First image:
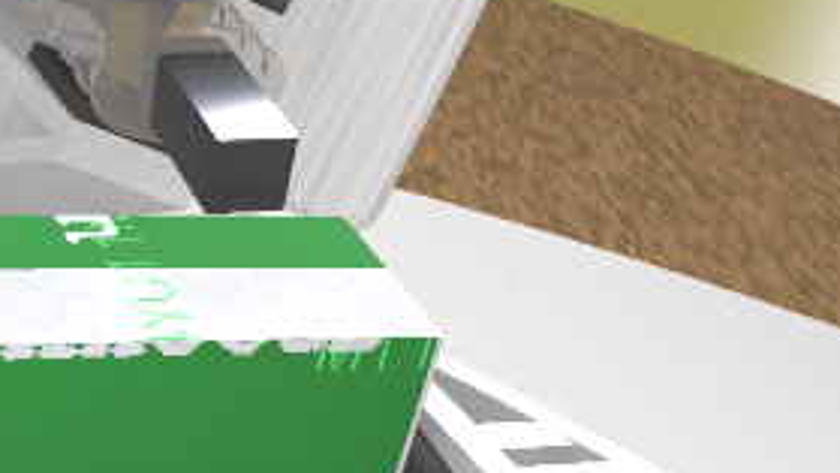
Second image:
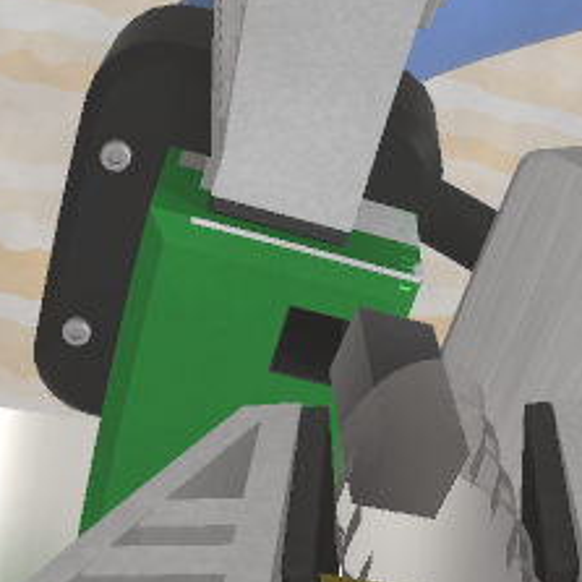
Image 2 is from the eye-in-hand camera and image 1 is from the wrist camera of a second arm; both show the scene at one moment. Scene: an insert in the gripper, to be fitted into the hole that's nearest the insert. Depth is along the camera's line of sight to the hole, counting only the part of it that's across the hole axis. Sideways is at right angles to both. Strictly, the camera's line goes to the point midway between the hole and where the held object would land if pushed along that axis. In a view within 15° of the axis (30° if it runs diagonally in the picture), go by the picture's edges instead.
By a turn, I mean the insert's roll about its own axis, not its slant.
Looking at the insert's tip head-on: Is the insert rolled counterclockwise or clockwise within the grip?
Counterclockwise
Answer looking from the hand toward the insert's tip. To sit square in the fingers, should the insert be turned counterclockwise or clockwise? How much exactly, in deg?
24° counterclockwise
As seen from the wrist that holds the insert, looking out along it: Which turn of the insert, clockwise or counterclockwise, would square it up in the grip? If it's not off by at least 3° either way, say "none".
Counterclockwise
